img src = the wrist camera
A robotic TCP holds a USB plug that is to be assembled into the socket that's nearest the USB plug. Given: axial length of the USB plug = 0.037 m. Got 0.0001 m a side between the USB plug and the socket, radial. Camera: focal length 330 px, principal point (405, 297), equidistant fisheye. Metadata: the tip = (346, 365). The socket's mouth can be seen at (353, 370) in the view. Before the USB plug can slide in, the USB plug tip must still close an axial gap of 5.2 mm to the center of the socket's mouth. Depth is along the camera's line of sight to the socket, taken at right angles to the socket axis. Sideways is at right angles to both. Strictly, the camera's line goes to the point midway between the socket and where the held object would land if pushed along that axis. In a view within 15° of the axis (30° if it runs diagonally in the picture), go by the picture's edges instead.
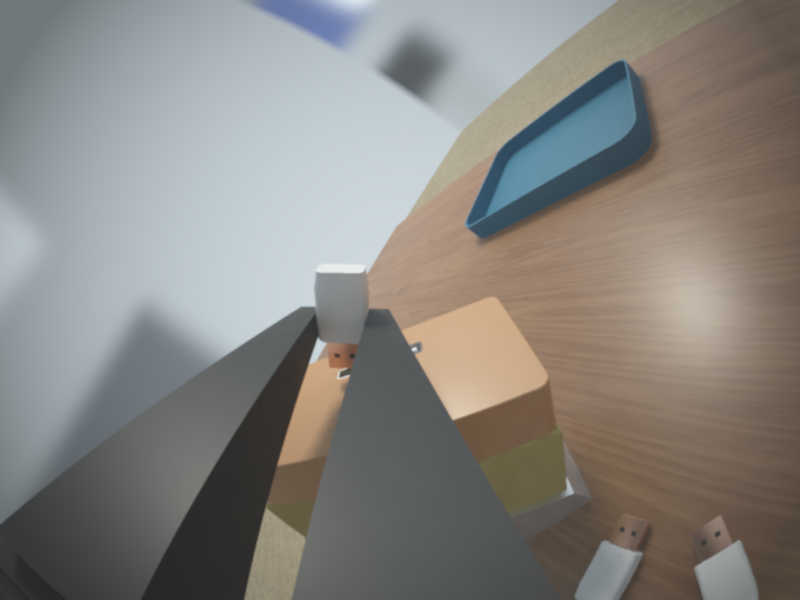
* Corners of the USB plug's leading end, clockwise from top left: (331, 360), (363, 362), (362, 369), (329, 368)
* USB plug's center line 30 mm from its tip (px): (341, 288)
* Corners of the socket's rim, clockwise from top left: (339, 371), (368, 361), (367, 368), (338, 378)
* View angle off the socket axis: 60°
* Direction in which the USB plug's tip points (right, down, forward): [-0.03, 0.91, 0.41]
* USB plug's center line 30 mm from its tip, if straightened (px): (305, 295)
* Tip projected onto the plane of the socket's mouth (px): (353, 375)
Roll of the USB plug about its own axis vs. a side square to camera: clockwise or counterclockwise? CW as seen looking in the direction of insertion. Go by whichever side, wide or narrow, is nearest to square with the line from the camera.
Clockwise
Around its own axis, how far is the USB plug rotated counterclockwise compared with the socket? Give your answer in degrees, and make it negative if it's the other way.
-3
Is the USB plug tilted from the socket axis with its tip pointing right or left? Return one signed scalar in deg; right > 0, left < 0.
-22
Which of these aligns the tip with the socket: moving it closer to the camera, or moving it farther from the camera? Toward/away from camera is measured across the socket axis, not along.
Farther
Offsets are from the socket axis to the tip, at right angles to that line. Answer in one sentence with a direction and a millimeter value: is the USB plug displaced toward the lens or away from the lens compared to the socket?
It is displaced 3.5 mm toward the lens.
